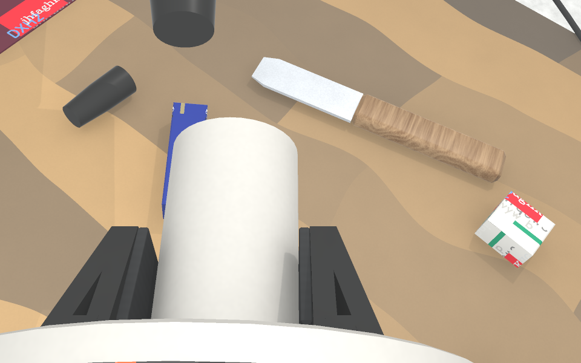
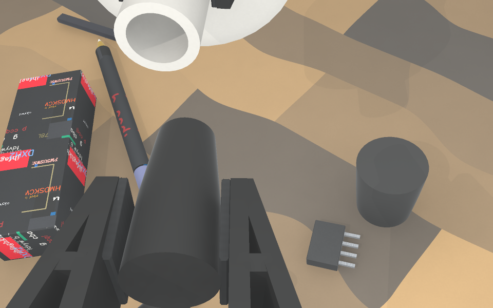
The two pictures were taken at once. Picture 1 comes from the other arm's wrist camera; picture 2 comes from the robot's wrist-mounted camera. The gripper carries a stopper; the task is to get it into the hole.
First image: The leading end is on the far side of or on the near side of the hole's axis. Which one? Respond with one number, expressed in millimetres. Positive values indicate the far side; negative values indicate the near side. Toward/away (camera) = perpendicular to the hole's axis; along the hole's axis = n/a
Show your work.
The first image: leading end at (183, 30), hole at (235, 154)
The second image: leading end at (186, 140), hole at (157, 39)
Let g be the gap along the axis, d the offset away from the first image's camera, and s the offset to the right in the first image
s ≈ -11.2 mm
In the first image it looks 23.4 mm out along the axis: 0.84 g - 0.55 d - 0.04 s = 23.4
In the second image it looks 17.0 mm out along the axis: 0.67 g + 0.64 d + 0.38 s = 17.0
Solving: g = 29.1 mm, d = 2.7 mm
=> 2.7
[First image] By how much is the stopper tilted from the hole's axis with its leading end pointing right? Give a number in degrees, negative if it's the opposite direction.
7
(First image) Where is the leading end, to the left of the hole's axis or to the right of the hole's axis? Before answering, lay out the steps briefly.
Leading end at (183, 30), hole at (235, 154)
Gap along the axis ≈ 29.2 mm
Pushed straight in, it lands at (166, 156)
Its miss has a component of 68.5 px left
Scale that way ≈ 6.1 px/mm
Offset = 68.5 / 6.1 = 11.2 mm
=> Left
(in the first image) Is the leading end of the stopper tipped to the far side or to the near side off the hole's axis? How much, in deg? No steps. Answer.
Far side, 9 deg
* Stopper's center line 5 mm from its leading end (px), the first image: (183, 8)
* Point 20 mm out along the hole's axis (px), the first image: (241, 64)
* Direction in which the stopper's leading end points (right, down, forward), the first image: [0.09, 0.93, -0.34]
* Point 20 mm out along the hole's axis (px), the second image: (139, 100)
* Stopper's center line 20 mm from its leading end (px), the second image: (177, 217)
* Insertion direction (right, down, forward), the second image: [0.08, -0.80, 0.60]
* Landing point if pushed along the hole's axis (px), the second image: (205, 44)
